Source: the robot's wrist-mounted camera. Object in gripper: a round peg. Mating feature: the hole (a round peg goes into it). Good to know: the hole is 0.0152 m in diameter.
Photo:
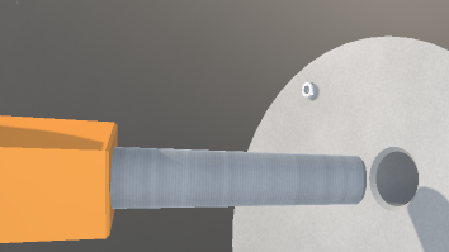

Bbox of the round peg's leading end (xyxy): [354, 159, 366, 200]

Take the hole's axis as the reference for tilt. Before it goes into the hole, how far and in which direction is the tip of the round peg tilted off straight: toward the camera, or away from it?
28° toward the camera

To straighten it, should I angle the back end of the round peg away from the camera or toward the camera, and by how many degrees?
Toward the camera, 28 degrees
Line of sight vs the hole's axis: 42 deg
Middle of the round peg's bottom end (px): [360, 180]
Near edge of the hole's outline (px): [415, 178]
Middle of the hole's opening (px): [393, 179]

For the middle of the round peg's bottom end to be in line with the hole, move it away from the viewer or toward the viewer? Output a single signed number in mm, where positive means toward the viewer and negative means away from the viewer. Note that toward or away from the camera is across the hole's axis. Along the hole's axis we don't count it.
-1.1

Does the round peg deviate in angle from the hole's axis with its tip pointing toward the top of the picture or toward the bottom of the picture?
Down

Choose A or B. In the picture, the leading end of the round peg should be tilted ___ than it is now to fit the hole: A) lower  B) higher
B
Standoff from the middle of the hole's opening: 12.9 mm
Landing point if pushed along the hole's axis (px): [396, 179]
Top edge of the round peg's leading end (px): [360, 159]
